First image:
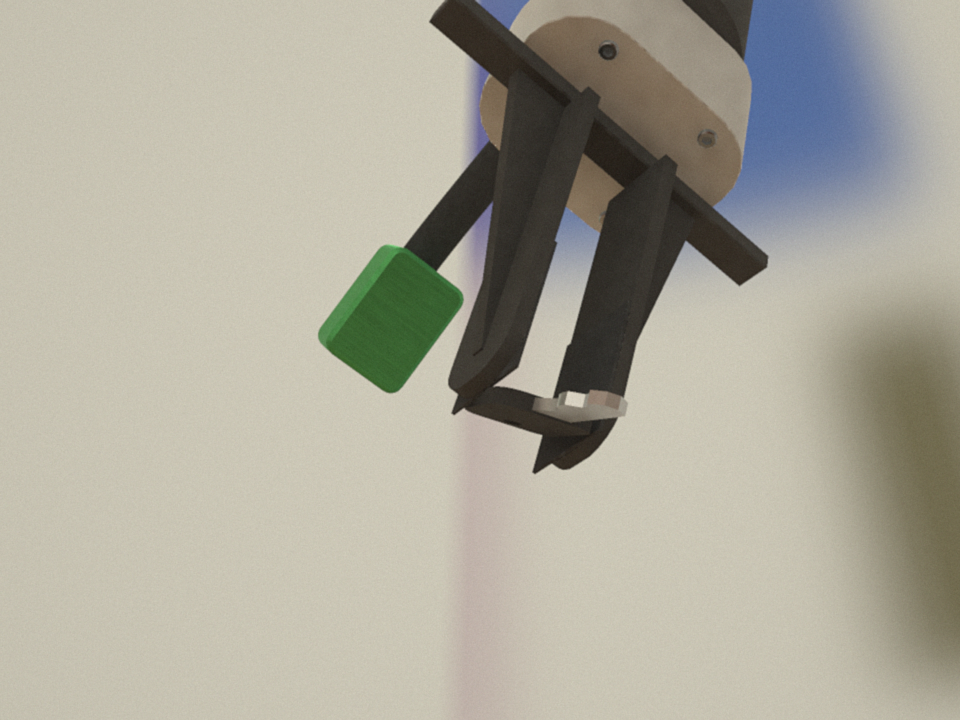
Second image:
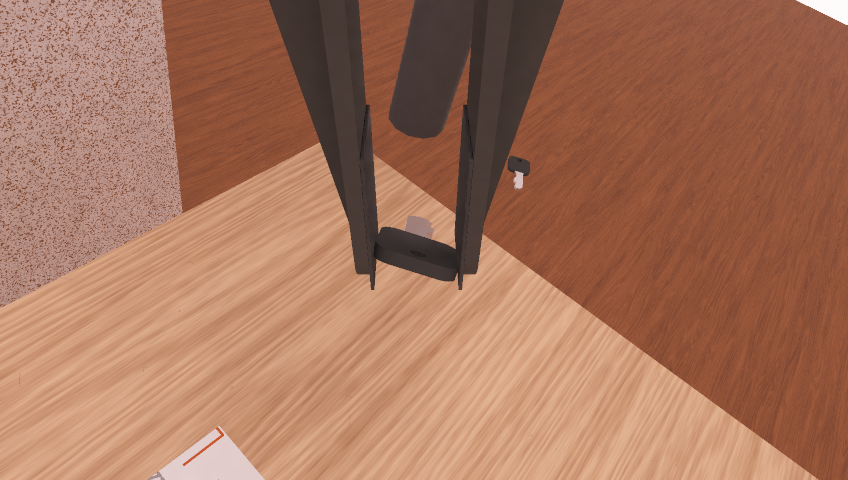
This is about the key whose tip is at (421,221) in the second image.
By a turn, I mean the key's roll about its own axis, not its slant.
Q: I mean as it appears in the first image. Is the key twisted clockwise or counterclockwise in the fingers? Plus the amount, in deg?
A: 18 degrees counterclockwise
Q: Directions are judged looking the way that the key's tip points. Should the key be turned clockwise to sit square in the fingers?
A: no
